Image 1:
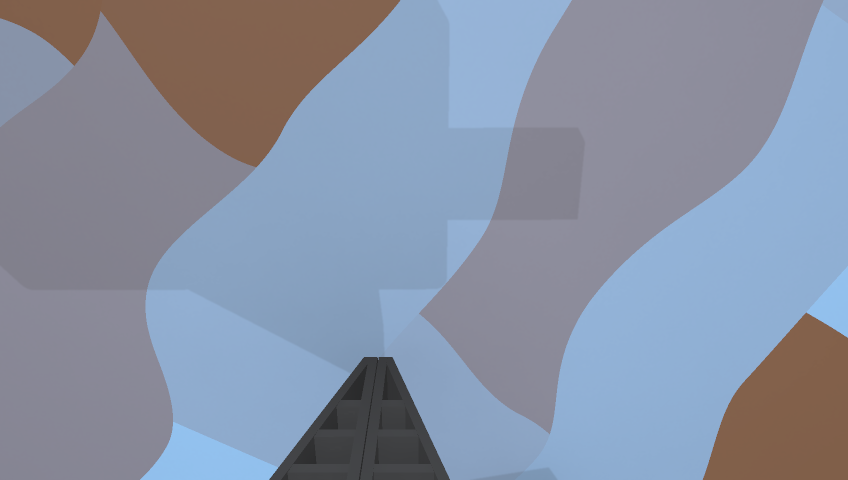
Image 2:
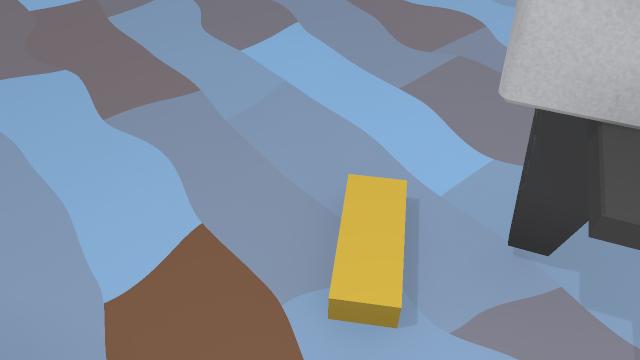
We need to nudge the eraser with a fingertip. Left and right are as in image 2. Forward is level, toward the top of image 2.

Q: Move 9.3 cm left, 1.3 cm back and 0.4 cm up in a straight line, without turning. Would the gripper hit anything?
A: Yes.
